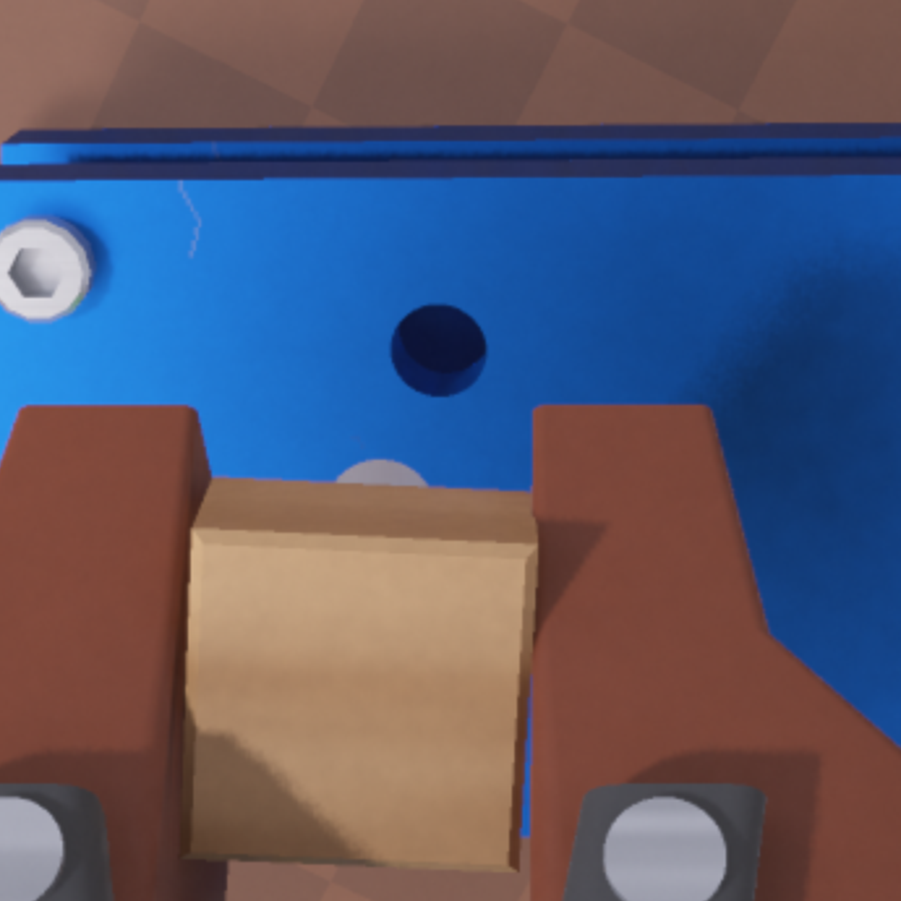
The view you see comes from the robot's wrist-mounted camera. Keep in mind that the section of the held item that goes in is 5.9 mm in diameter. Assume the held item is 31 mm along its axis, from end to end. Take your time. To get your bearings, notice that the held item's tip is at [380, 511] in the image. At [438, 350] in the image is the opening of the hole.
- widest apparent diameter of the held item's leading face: 90 px
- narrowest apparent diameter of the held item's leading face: 87 px
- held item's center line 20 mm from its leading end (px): [367, 623]
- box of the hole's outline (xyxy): [390, 304, 486, 396]
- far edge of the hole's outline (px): [424, 394]
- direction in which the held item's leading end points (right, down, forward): [-0.04, -0.15, 0.99]
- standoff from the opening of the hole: 29 mm
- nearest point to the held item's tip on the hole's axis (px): [391, 502]
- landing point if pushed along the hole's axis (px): [429, 358]
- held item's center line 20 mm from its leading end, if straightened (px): [331, 663]
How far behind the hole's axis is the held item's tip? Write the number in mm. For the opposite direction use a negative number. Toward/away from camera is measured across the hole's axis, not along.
1
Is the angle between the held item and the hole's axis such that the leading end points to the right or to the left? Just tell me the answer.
left
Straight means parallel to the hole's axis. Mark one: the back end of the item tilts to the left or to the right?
right
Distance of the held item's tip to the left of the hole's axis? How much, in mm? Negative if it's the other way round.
0
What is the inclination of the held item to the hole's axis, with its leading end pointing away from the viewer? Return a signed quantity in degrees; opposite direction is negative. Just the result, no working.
7
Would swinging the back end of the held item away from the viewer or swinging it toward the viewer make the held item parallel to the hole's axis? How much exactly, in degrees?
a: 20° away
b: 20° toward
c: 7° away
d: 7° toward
c
